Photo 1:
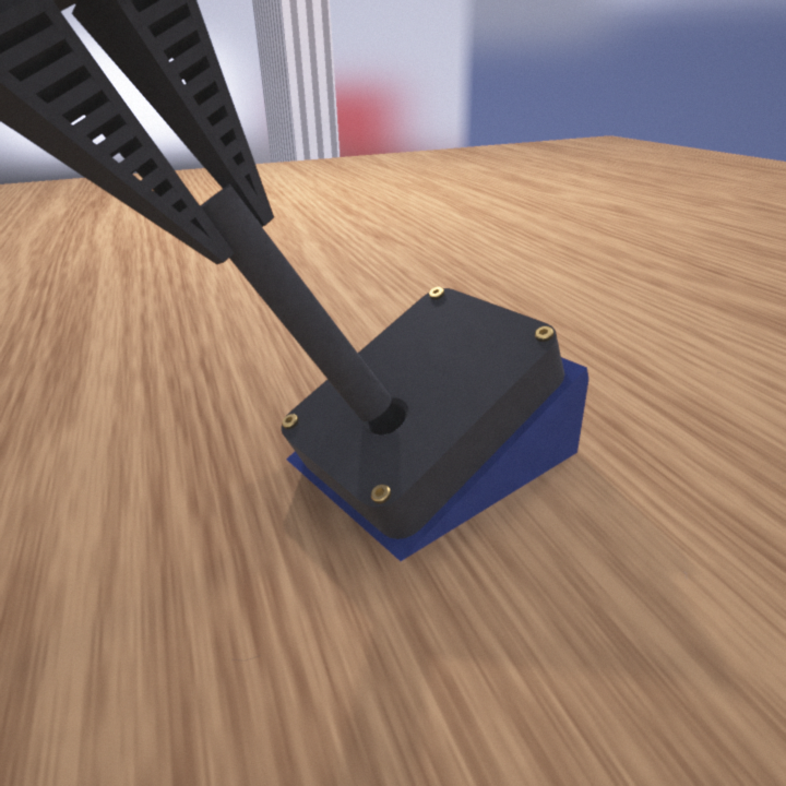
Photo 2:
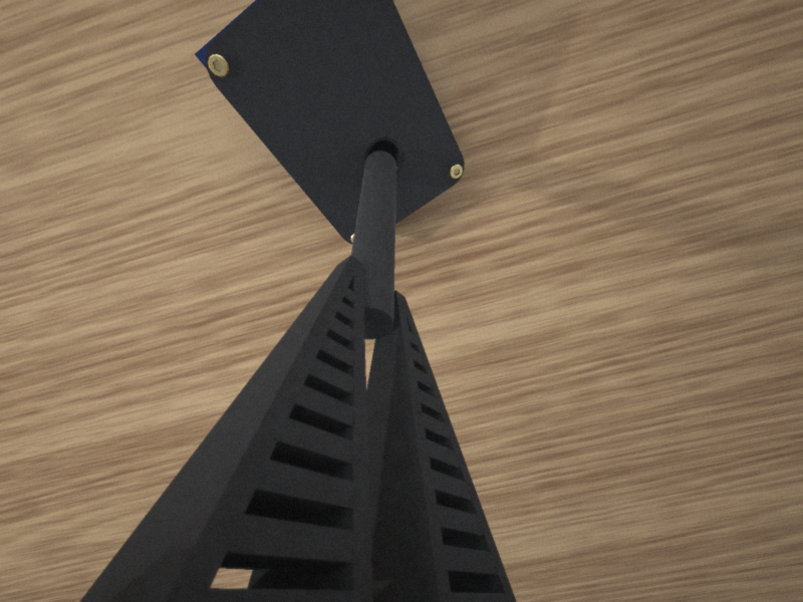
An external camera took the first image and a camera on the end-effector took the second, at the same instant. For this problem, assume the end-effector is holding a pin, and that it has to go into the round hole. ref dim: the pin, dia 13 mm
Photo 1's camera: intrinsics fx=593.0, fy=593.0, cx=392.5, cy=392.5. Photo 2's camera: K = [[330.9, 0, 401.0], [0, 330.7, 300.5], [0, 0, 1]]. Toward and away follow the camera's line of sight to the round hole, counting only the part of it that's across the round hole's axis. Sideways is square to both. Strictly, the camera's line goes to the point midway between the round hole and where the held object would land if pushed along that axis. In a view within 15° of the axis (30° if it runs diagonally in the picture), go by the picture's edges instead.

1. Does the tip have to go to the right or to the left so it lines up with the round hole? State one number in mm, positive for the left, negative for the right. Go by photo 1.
-1.6

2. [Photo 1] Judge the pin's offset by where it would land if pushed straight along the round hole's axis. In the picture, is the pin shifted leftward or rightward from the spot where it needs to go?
It's shifted leftward.

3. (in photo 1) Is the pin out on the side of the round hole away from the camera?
Yes

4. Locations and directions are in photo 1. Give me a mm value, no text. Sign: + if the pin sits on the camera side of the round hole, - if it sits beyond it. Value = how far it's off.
-2.6

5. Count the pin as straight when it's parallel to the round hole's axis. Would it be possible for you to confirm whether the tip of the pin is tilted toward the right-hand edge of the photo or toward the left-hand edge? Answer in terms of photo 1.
It is tilted toward the right-hand edge.

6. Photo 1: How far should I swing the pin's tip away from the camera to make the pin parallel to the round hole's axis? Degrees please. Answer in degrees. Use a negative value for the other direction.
14

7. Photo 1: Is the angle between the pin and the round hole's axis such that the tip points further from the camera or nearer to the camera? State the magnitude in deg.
nearer, 14°

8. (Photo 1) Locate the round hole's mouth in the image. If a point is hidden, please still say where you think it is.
x=385, y=416

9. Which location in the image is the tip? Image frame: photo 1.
x=375, y=407

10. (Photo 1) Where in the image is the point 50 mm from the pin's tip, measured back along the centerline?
x=283, y=291

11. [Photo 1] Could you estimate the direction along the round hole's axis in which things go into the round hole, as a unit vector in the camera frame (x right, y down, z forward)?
[0.34, 0.67, 0.67]

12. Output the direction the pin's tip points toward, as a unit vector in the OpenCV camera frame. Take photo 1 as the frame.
[0.53, 0.71, 0.47]

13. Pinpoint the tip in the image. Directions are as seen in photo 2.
x=381, y=166

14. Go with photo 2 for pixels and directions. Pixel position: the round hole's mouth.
x=385, y=158

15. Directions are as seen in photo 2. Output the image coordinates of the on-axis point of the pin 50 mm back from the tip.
x=374, y=242

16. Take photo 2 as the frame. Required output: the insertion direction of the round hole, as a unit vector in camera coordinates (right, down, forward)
[-0.21, -0.59, 0.78]

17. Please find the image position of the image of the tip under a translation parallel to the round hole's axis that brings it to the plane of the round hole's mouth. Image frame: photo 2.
x=379, y=164

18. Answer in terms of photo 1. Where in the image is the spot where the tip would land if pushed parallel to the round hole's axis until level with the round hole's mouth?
x=378, y=413

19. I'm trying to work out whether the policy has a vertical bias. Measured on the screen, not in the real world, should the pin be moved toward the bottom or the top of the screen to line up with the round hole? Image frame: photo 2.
Top

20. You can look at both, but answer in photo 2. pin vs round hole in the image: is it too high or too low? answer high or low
low
